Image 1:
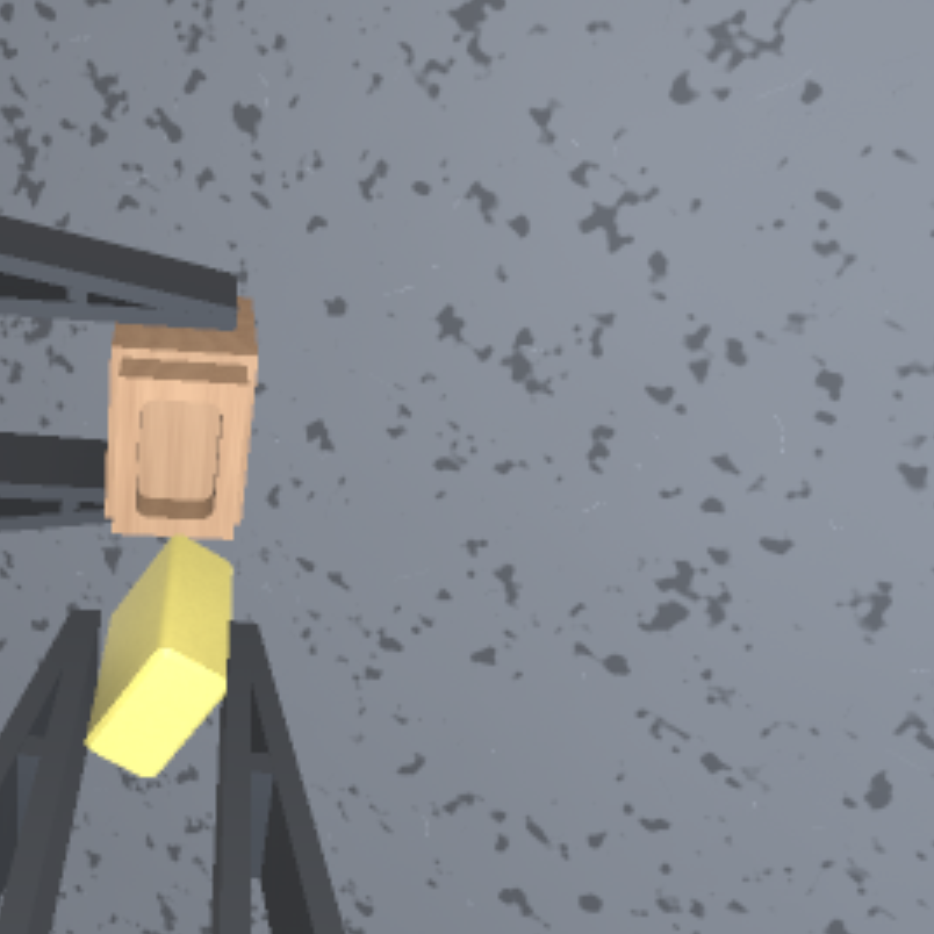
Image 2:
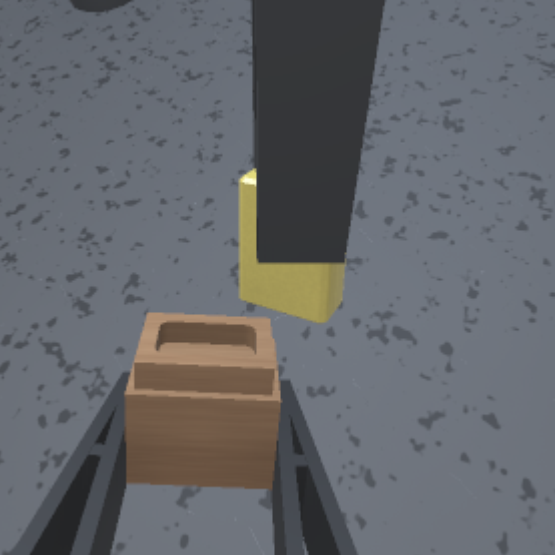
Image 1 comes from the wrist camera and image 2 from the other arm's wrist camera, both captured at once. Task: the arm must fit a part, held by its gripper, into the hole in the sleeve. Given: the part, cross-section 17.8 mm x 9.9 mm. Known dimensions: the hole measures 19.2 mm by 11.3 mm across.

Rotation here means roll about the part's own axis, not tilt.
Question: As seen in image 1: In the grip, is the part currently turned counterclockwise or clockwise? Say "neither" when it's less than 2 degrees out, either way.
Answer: clockwise
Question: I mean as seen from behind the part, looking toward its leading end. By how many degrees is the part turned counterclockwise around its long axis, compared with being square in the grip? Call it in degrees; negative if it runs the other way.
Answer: -29
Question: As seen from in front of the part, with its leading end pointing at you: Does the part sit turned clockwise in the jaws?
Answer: no
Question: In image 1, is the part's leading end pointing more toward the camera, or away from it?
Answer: away
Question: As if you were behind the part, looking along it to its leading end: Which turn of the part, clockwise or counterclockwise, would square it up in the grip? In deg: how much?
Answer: 29 degrees counterclockwise
